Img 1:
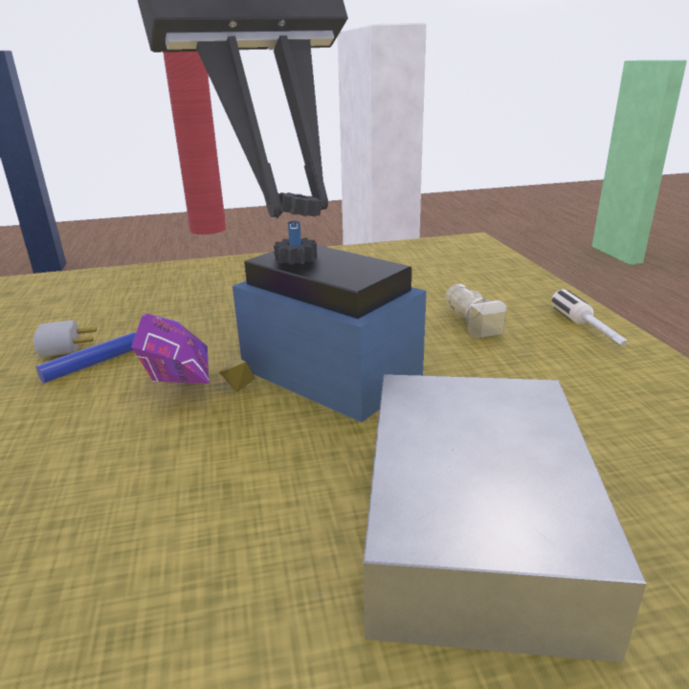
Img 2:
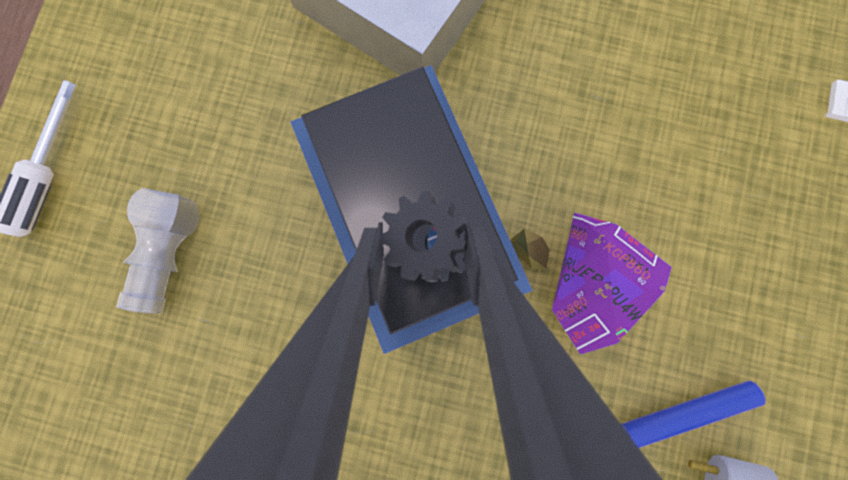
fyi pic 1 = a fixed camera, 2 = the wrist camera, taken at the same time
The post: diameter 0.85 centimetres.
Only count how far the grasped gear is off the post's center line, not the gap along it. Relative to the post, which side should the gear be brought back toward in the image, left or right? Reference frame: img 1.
Left
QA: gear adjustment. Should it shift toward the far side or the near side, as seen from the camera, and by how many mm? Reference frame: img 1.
Near side, 3.0 mm
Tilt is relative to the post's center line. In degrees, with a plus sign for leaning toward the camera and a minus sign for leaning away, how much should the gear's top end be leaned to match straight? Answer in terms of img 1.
+5°
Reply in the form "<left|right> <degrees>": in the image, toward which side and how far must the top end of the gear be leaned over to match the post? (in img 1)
left 12
